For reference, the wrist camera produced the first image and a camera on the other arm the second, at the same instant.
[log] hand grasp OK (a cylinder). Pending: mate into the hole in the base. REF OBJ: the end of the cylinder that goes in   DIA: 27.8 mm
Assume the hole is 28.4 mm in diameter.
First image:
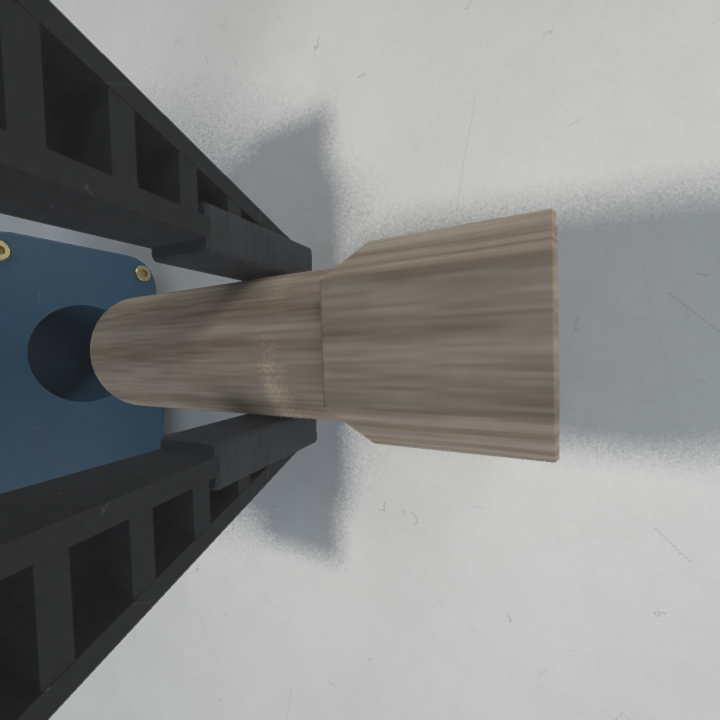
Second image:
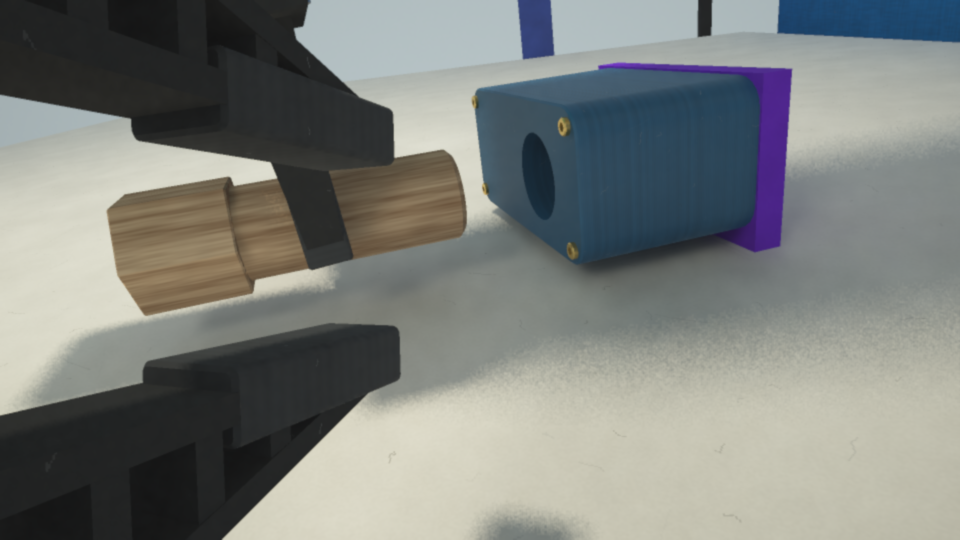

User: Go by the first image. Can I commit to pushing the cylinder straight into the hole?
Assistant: Yes. It's lined up and straight, so push it straight in.
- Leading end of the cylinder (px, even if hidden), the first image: (145, 351)
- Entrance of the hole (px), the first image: (88, 353)
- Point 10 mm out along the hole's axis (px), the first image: (107, 352)
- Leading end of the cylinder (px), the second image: (455, 192)
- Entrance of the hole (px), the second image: (537, 176)
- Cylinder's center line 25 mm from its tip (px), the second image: (377, 208)
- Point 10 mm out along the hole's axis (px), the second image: (508, 182)
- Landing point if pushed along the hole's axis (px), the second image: (537, 177)
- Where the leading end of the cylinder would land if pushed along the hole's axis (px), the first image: (88, 353)
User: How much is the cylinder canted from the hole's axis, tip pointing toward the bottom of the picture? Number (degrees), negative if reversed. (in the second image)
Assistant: 0
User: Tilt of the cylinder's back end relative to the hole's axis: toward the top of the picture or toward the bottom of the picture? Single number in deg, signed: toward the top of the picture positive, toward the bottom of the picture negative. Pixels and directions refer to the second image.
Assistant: 0
